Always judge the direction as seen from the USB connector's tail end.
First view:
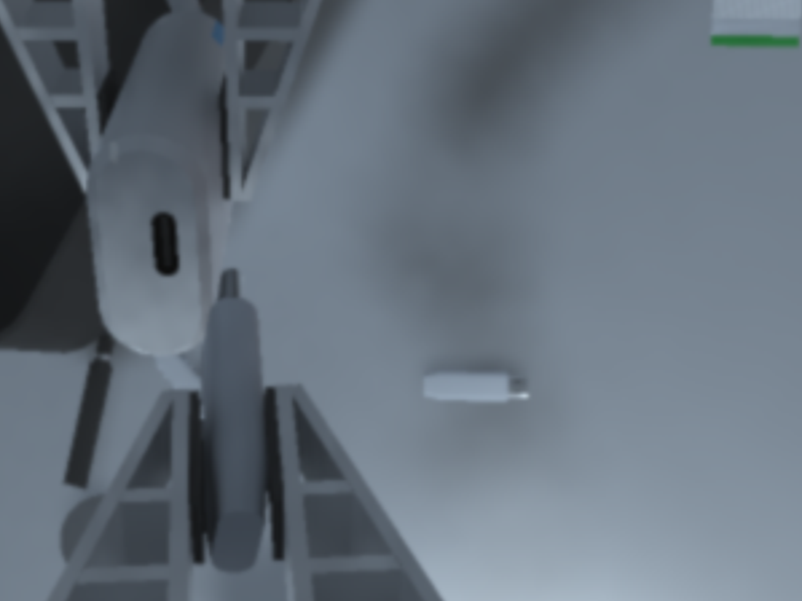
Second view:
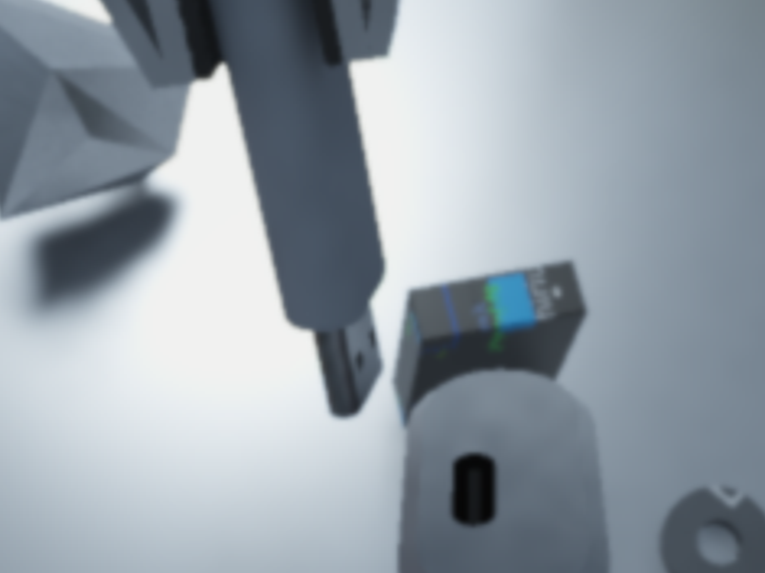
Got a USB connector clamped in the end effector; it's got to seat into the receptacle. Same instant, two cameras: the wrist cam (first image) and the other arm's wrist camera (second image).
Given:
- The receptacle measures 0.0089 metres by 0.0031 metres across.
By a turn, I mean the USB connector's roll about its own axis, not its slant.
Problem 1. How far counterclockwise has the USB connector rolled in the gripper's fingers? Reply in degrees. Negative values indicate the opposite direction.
-10
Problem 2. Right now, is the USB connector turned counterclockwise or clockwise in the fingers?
Clockwise
